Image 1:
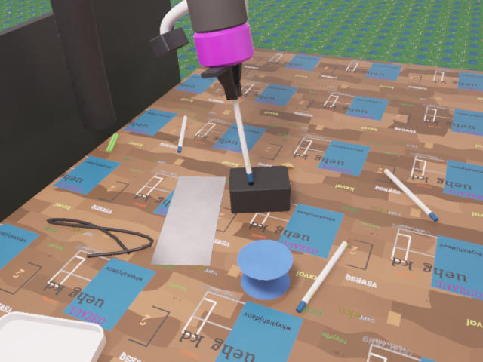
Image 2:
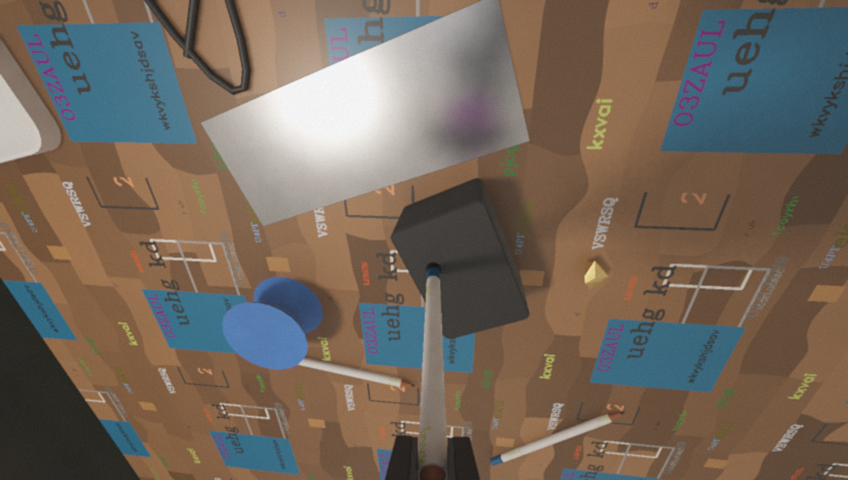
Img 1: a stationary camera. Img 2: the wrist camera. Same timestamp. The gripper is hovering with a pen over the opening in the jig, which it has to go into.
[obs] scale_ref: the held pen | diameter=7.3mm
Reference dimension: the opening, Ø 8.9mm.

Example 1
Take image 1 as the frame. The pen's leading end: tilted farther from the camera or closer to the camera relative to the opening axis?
closer
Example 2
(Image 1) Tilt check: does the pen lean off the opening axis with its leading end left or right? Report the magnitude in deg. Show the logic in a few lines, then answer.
Leading end at (250, 181)
50 mm back along its center line: (244, 149)
If it were straight, that would be at (249, 151)
The difference has a component of 4.9 px left
At about 0.73 px/mm, that's 4.9 / 0.73 = 6.7 mm
Its rear end leans asin(6.7 / 50) = 8° that way, so its leading end points right
Final answer: right, 8°
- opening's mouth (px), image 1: (251, 183)
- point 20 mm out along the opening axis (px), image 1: (250, 171)
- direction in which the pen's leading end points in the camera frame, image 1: [0.18, 0.88, 0.44]
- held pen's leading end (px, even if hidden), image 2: (433, 272)
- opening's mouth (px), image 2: (433, 269)
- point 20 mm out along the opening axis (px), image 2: (430, 288)
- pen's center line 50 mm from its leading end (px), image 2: (433, 313)
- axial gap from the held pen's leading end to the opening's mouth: 3.6 mm
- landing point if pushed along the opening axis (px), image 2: (433, 269)
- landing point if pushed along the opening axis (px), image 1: (251, 183)
